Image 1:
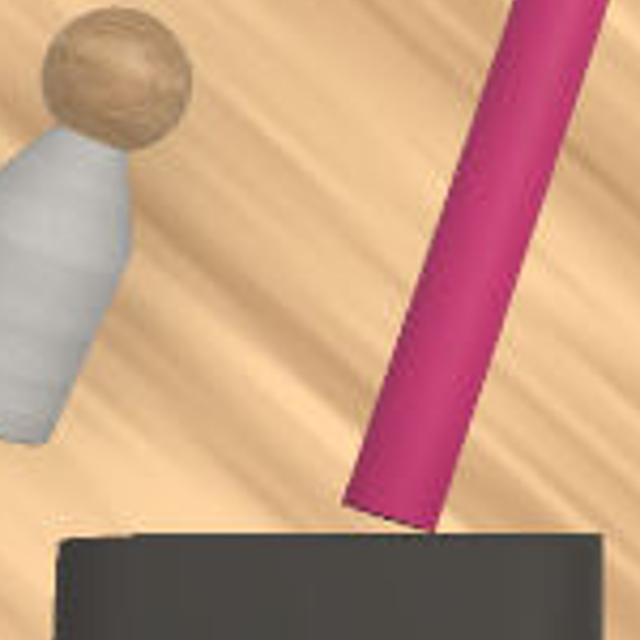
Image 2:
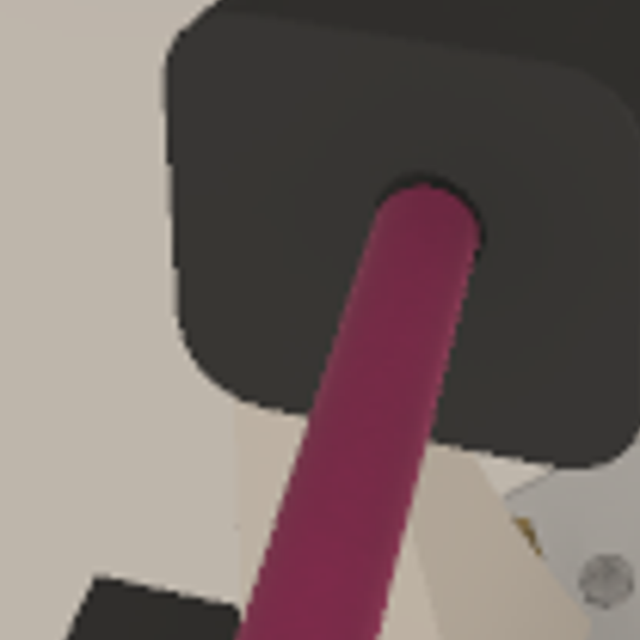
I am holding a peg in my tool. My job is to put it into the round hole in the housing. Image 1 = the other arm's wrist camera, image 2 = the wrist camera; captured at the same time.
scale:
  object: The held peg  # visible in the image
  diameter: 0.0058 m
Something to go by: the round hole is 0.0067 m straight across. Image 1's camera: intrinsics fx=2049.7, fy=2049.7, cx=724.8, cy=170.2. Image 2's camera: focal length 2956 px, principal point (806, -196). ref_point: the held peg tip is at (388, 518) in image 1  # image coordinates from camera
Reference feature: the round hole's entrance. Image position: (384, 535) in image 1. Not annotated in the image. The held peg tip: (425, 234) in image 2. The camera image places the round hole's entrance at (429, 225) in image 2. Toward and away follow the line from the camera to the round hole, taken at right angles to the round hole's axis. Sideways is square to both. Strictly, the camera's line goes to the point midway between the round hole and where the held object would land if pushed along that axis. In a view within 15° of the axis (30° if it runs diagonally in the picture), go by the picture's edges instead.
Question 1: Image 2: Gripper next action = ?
Tilt the peg's tail end 11 degrees left and 14 degrees farther from the camera, pivoting on its tip. Then guide it straight in.
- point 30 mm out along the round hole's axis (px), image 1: (397, 42)
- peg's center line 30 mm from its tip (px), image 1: (542, 57)
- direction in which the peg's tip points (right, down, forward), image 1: [-0.28, 0.93, -0.25]
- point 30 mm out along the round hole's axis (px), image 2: (171, 527)
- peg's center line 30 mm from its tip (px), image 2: (344, 513)
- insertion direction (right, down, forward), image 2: [0.29, -0.35, 0.89]
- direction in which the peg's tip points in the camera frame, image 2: [0.00, -0.29, 0.96]
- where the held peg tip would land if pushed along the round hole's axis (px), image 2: (432, 225)
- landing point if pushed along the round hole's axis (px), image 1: (387, 535)
